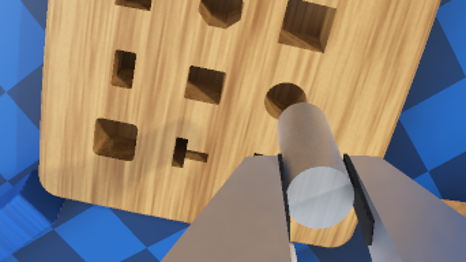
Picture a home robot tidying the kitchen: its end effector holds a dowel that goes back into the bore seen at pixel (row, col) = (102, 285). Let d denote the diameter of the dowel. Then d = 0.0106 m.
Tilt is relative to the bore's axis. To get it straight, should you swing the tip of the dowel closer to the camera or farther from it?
closer
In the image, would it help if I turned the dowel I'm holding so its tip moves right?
Yes
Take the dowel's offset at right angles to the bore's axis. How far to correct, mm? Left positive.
3.1 mm
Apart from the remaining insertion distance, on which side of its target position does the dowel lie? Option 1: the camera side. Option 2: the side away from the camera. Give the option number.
1
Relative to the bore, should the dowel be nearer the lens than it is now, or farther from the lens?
Farther
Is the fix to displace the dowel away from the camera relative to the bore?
Yes
